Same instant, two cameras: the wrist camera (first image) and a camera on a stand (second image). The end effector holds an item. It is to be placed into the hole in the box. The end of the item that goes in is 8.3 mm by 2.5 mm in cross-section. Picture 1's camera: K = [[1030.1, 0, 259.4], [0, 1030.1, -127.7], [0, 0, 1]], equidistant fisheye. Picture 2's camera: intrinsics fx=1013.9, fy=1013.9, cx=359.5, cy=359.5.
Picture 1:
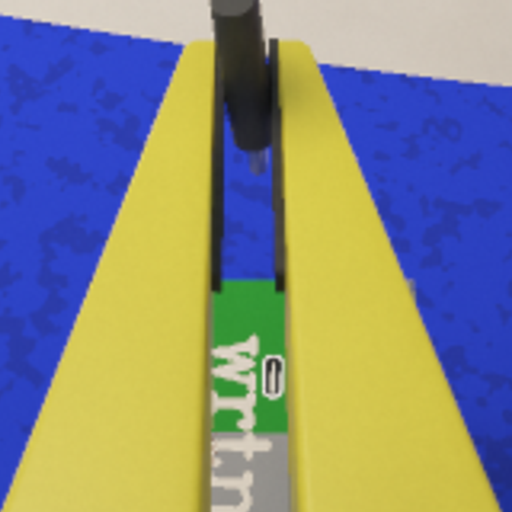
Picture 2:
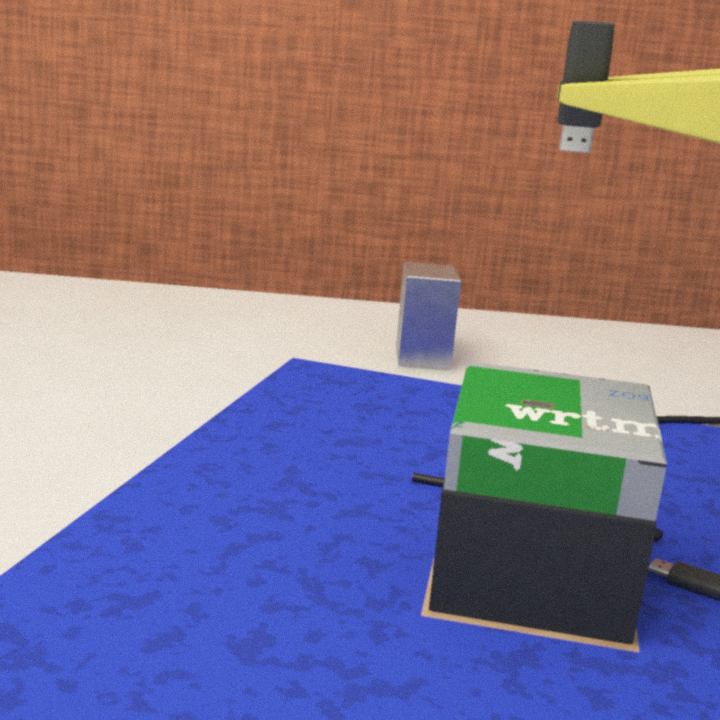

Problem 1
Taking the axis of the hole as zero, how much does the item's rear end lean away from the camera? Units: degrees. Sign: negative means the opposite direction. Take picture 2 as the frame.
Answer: -5
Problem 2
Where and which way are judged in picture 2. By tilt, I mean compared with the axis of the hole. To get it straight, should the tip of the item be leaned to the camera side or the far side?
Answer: Lean it 5° to the camera side.
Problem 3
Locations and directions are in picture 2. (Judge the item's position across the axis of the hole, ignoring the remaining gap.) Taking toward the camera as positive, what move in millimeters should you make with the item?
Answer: -2 mm
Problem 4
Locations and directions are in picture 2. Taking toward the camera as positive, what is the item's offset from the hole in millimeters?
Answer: 2 mm
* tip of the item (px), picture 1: [258, 153]
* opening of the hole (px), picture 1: [272, 376]
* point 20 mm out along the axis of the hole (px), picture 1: [272, 331]
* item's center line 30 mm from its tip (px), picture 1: [234, 2]
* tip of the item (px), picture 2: [574, 150]
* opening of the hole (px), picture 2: [538, 404]
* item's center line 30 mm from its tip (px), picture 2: [591, 34]
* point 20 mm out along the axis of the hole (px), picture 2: [547, 340]
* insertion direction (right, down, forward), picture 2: [-0.07, 0.93, 0.36]
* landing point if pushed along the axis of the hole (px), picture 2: [537, 406]
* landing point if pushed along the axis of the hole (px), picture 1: [264, 375]
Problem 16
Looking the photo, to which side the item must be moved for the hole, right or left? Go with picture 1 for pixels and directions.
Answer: Right
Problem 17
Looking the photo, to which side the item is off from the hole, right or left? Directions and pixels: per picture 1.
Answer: Left
